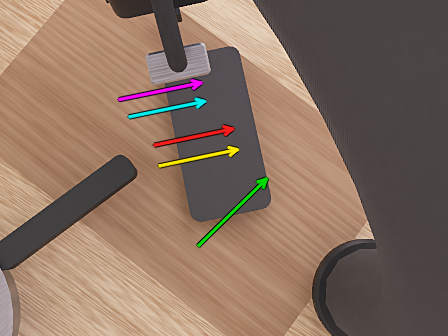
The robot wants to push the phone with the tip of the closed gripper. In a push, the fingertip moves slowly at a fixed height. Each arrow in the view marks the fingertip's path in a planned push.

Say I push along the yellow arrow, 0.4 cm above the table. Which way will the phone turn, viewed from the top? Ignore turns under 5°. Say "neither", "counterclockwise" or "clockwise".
counterclockwise

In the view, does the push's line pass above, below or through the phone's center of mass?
Below it

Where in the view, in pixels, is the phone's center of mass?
[215, 132]

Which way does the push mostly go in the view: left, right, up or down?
right

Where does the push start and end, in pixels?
From [159, 165] to [237, 149]
